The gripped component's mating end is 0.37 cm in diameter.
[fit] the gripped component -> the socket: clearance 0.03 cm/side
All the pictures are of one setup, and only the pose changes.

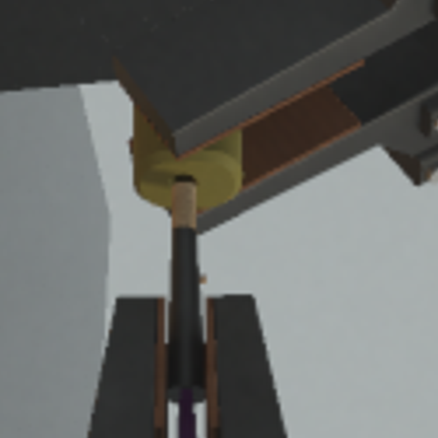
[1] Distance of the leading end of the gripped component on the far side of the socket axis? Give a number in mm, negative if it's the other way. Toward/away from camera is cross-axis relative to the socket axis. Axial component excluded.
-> -0.2

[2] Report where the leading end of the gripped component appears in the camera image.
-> (183, 188)

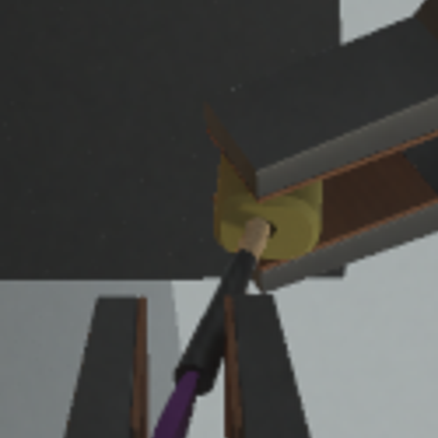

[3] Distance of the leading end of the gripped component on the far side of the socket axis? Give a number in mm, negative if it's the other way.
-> -0.9

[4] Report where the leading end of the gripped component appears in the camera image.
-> (259, 227)

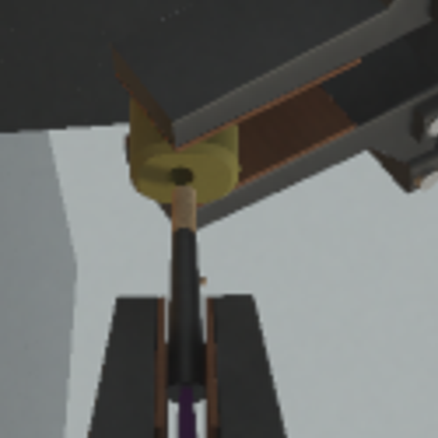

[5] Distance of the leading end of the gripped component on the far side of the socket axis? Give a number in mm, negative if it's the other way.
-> 1.0

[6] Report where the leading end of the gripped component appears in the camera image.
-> (183, 193)

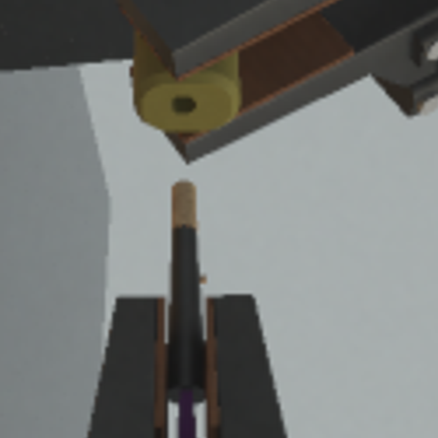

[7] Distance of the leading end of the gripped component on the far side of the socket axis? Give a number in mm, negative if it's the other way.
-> 0.0

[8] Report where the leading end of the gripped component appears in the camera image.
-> (183, 187)

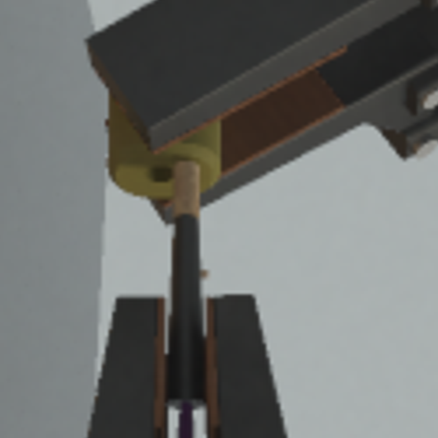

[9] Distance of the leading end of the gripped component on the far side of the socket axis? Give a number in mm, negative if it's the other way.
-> -2.8

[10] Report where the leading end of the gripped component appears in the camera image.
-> (186, 166)
